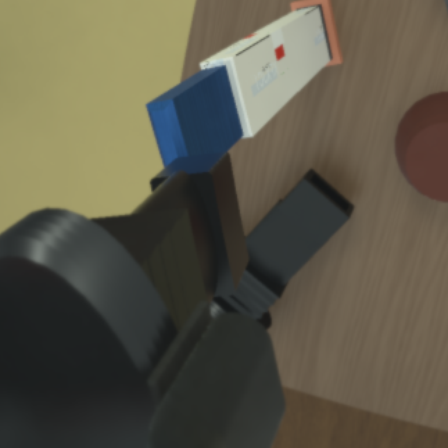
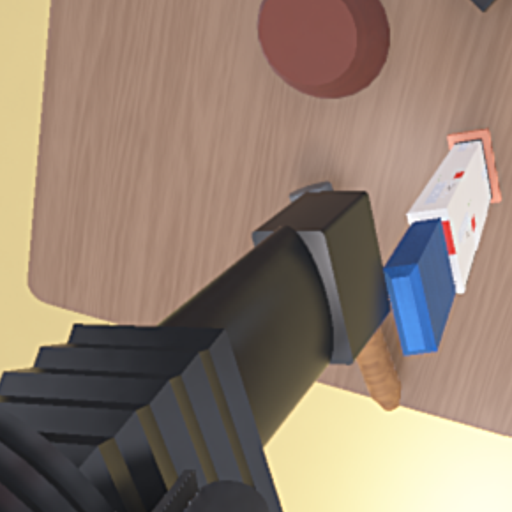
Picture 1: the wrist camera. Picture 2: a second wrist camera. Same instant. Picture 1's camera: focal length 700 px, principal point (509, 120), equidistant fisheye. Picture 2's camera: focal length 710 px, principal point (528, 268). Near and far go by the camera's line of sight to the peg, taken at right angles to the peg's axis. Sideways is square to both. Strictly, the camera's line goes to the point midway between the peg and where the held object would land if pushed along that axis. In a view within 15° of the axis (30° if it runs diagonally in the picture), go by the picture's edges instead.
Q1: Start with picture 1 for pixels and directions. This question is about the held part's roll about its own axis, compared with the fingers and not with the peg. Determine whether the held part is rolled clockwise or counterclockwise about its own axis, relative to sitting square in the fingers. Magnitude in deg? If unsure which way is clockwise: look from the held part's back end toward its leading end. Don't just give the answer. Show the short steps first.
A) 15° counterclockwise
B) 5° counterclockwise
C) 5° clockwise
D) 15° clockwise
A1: Across its leading end, its midline runs from (201, 154) to (222, 264)
Square in the fingers, that would run from (206, 153) to (218, 264)
So it's rolled about 5° counterclockwise
Answer: B
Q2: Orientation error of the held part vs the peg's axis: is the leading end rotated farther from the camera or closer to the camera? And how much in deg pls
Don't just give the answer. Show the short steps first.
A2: Leading end at (211, 210)
50 mm back along its center line: (140, 313)
If it were straight, that would be at (98, 348)
The difference has a component of 49.3 px closer to the camera
At about 4.63 px/mm, that's 49.3 / 4.63 = 10.6 mm
Its back end leans asin(10.6 / 50) = 12° that way, so its leading end points farther from the camera
Answer: farther, 12°
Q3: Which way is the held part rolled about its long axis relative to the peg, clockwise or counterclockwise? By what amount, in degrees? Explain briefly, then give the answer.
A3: Across its leading end, its midline runs from (201, 154) to (222, 264)
Matched to the peg, that would run from (196, 155) to (227, 263)
So it's rolled about 5° clockwise
Answer: clockwise, 5°
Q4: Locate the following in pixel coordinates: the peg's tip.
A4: (167, 146)
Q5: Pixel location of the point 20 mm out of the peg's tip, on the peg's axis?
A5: (123, 182)
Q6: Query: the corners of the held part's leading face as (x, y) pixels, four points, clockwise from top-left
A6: (173, 157), (229, 150), (250, 261), (195, 267)
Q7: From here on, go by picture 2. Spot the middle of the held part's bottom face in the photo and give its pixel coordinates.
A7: (349, 253)
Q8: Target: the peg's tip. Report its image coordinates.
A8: (408, 314)
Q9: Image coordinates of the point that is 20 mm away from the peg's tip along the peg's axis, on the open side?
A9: (386, 364)
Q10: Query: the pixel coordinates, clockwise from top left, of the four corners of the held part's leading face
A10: (303, 190), (368, 189), (392, 312), (332, 310)
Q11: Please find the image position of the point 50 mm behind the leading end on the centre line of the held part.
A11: (172, 436)
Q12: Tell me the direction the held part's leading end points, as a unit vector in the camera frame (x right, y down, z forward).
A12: [0.19, -0.45, 0.87]
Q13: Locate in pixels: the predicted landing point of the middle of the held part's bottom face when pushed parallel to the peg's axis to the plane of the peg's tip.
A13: (353, 248)
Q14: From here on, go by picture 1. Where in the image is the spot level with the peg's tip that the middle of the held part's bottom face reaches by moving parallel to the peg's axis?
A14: (216, 205)
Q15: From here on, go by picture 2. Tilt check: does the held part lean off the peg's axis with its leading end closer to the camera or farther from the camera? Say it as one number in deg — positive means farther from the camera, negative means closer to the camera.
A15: -11
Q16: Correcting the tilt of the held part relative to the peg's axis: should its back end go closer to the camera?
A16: yes
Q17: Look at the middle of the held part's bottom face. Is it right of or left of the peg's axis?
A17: left
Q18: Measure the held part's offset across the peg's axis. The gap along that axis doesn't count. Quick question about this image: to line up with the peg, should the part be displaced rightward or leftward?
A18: It should be displaced rightward.
